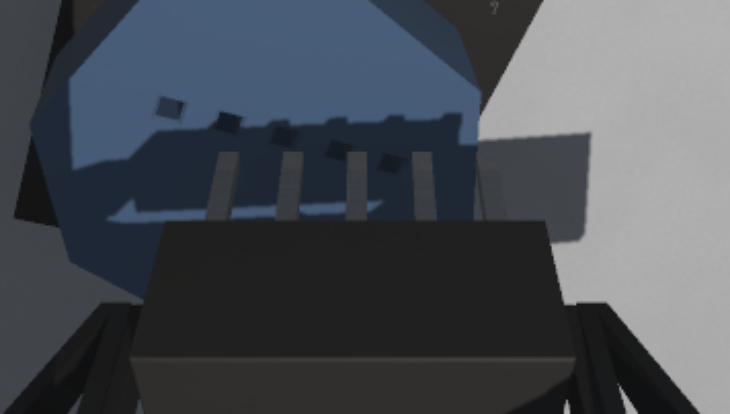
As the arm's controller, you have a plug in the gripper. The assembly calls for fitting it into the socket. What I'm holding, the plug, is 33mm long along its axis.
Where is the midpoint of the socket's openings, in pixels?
(284, 139)

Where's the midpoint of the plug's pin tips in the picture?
(357, 158)

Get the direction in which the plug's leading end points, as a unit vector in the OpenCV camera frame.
[0.00, -0.59, 0.80]

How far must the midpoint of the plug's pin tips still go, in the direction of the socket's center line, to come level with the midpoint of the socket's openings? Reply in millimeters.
10.9 mm

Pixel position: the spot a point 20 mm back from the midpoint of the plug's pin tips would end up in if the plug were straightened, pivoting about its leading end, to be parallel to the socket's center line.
(373, 274)

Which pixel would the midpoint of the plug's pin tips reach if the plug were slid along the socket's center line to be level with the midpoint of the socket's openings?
(350, 109)

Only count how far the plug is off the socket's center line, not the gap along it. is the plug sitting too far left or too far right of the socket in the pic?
too far right

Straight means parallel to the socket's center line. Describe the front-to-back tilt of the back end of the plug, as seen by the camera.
Leaning away from the camera

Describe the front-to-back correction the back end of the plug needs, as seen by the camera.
Leaning toward the camera

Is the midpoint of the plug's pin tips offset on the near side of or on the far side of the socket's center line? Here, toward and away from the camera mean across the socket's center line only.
Near side

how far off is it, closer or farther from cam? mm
closer, 4.1 mm

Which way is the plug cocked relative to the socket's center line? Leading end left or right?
Right

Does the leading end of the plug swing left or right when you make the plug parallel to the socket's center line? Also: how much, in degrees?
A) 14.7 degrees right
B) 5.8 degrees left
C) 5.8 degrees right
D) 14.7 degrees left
B

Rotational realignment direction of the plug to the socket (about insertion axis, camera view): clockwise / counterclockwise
clockwise

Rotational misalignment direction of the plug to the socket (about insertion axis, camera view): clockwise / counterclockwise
counterclockwise

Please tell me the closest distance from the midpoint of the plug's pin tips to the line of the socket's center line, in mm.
10.2 mm
